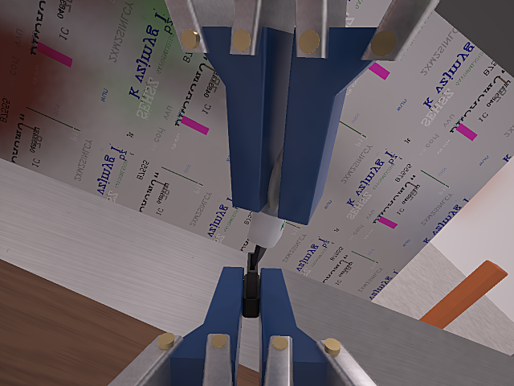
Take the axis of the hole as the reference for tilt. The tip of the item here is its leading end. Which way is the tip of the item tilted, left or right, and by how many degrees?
Left, 10 degrees

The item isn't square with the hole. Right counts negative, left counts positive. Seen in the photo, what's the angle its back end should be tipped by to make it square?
10°

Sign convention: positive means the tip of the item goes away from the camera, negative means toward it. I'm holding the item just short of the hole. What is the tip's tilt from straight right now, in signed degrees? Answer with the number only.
4

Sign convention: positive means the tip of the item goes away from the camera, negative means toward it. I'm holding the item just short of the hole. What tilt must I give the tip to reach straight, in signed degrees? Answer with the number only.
-4

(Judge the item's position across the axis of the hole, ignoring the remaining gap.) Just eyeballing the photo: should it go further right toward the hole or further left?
It should go further left.

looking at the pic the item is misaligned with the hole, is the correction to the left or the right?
to the left

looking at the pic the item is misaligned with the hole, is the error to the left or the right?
to the right

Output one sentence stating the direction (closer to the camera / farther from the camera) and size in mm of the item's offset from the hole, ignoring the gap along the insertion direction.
The item is 9 mm closer to the camera.

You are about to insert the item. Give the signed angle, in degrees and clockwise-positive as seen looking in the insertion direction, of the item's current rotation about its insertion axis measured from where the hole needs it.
+23°
